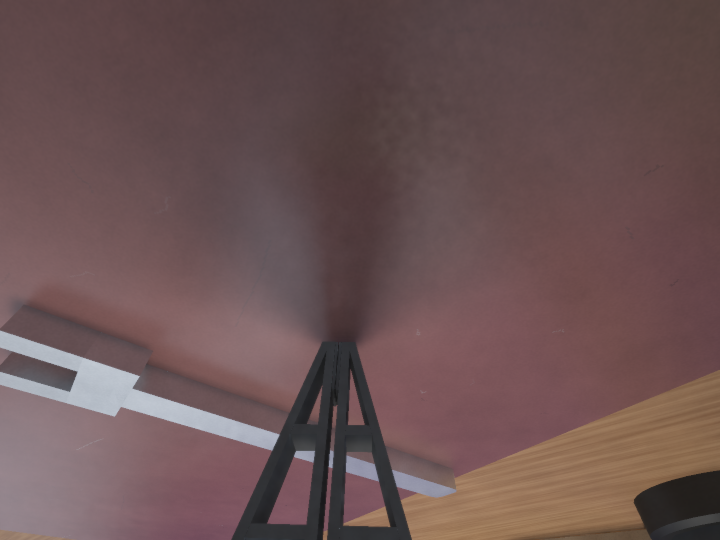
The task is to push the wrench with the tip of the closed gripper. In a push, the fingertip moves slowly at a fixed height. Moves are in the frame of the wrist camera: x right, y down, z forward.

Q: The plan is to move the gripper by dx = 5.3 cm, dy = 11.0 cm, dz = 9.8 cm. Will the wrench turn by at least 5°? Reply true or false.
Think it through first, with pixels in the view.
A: The push goes from (339, 351) to (435, 493).
In the view, it goes mostly down.
The center of mass is at (263, 426).
The push's line passes right of the center of mass.
Pushing down, right of the center of mass, turns it clockwise.
Answer: true

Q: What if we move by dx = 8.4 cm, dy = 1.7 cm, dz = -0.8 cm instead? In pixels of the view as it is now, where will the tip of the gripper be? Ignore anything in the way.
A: (605, 411)

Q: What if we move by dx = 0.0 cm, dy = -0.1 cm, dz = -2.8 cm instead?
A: (333, 370)

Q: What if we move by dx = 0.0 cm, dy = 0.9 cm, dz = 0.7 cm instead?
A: (340, 373)
